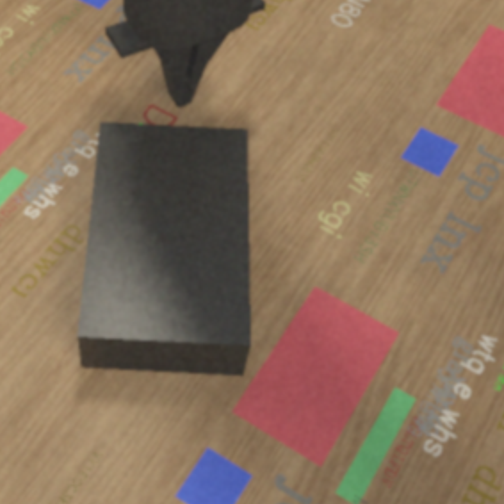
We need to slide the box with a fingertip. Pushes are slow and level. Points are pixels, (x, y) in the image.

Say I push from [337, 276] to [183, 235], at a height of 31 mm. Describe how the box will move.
It slides along with almost no turn.
